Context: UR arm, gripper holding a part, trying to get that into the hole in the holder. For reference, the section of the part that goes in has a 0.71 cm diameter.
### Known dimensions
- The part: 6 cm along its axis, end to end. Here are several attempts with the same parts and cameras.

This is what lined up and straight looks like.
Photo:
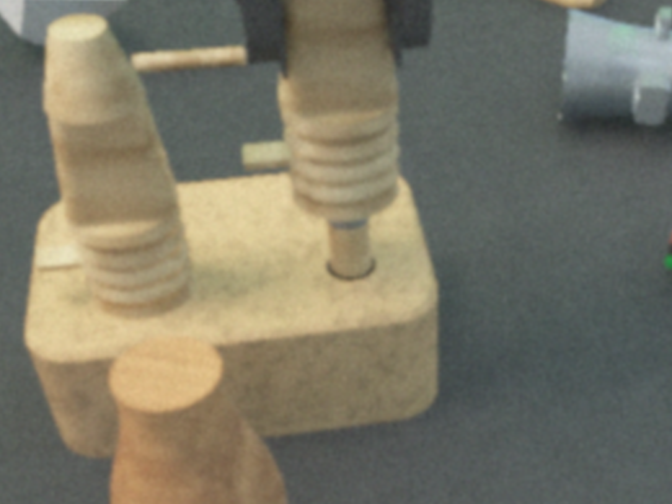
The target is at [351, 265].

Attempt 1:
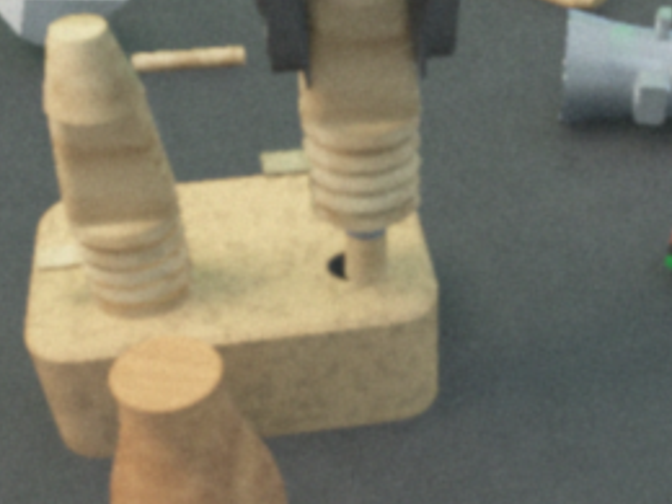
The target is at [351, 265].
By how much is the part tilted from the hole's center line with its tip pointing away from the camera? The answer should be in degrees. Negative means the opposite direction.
0

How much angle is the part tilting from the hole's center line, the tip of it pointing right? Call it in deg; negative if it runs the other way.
-1
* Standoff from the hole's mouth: 0.2 mm

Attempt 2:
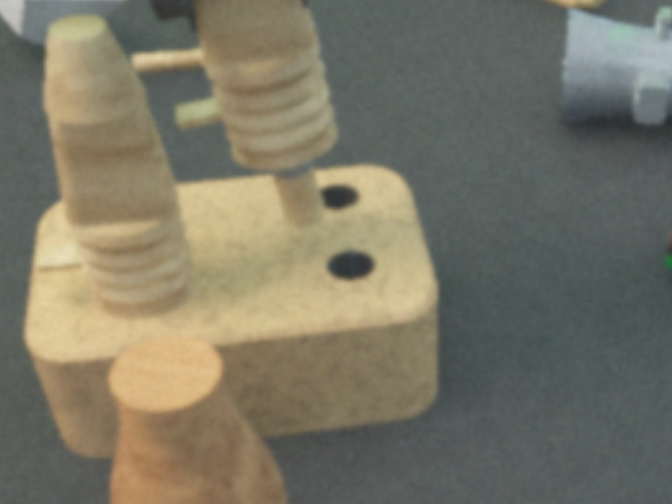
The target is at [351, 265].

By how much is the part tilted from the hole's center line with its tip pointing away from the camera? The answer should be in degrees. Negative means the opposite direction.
0

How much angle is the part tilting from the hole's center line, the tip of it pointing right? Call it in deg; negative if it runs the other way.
7
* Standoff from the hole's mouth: 4.8 mm

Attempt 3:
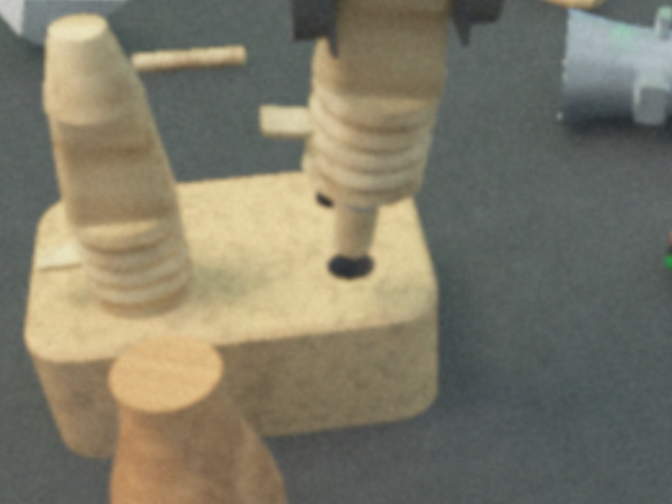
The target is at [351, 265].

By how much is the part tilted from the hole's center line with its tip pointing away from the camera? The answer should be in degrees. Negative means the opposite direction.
9

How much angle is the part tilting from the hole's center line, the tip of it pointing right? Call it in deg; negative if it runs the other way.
-10
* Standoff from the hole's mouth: 10.9 mm

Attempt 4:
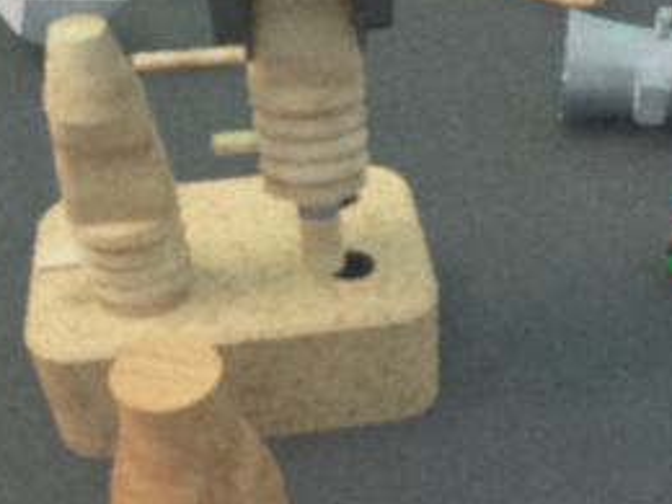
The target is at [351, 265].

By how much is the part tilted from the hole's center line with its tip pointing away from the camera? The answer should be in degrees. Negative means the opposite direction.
-11

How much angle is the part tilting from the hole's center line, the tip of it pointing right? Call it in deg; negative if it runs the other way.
0
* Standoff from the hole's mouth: 0.8 mm

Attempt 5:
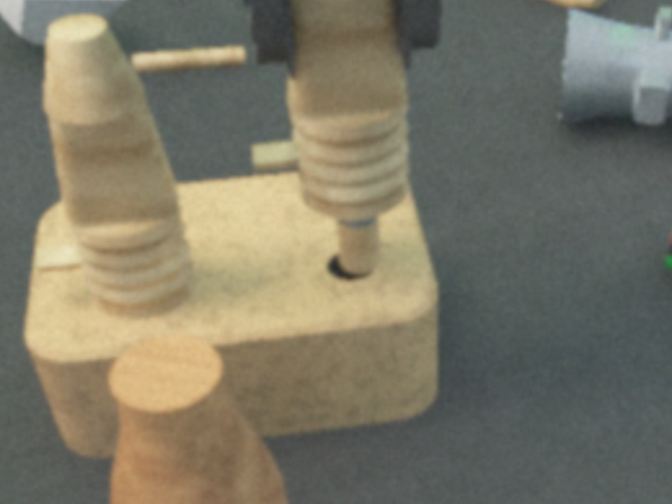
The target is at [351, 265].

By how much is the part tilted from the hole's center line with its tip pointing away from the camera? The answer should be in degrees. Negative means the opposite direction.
2

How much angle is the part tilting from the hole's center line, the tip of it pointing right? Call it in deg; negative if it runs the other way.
1
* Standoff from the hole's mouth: 0.3 mm

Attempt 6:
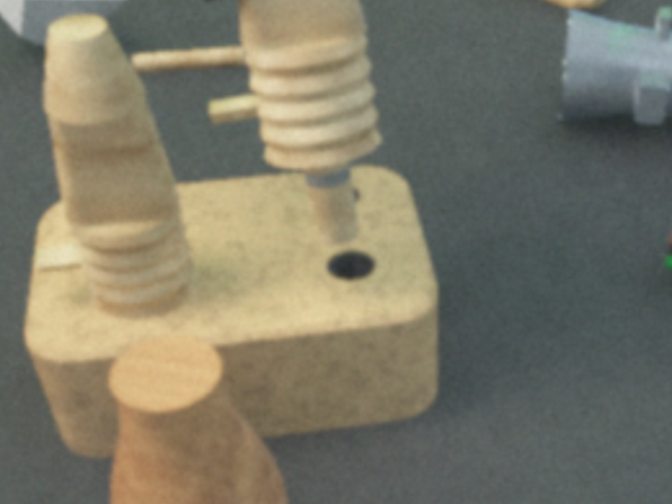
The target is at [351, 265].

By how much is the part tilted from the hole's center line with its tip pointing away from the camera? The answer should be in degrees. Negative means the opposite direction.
-12

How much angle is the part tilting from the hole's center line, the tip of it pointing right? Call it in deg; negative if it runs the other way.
5
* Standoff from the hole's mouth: 11.1 mm
